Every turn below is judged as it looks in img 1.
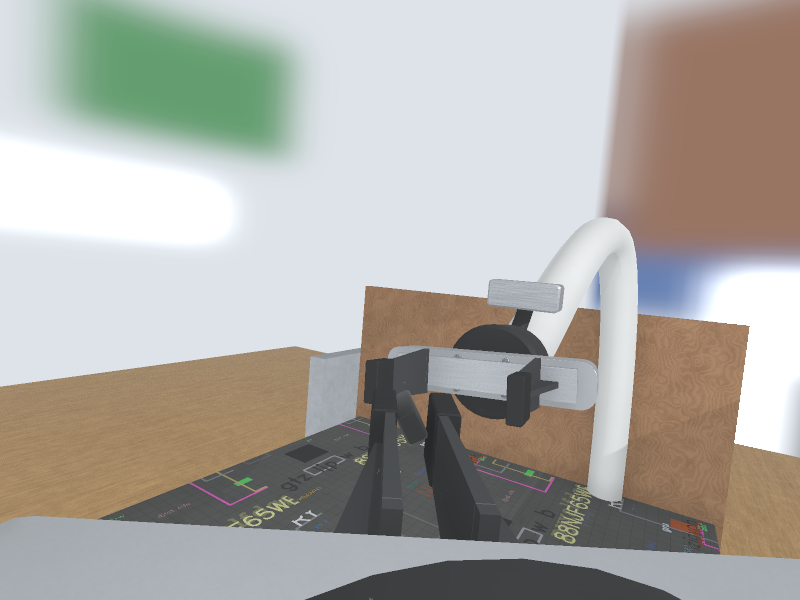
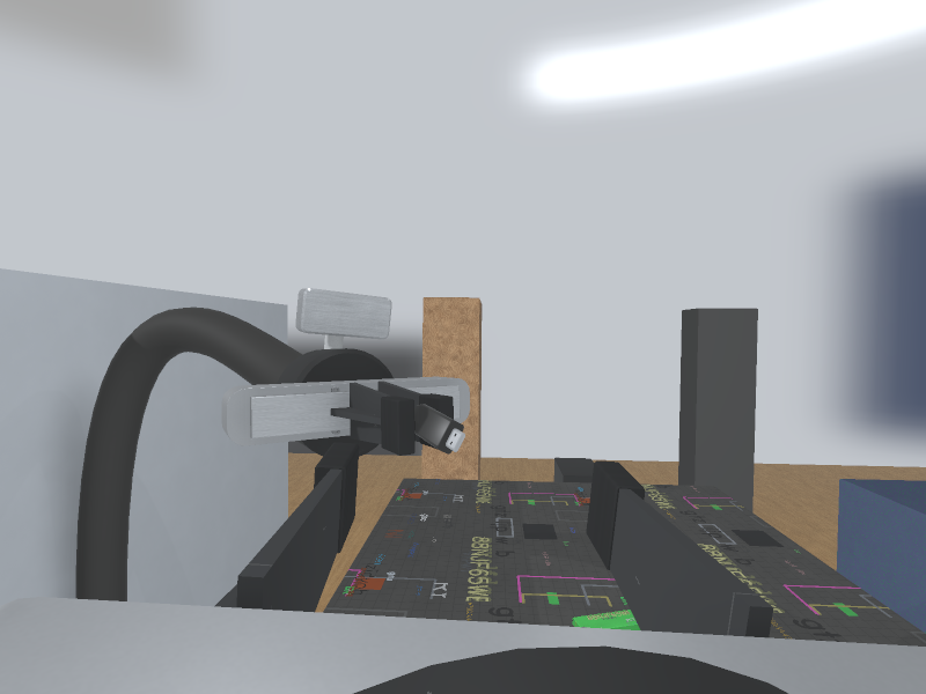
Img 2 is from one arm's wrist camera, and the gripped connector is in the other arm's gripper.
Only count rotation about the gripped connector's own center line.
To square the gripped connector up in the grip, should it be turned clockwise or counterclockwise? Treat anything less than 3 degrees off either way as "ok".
clockwise
